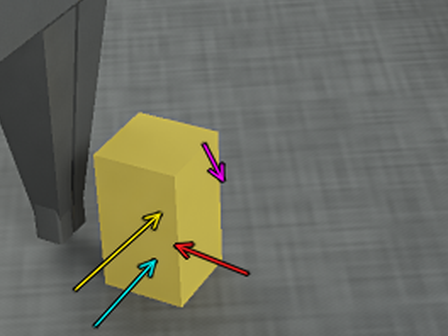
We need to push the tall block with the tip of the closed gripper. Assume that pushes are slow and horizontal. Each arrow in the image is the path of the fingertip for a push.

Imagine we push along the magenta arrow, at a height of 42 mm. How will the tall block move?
It slides, and turns clockwise by about 30° (seen from above).
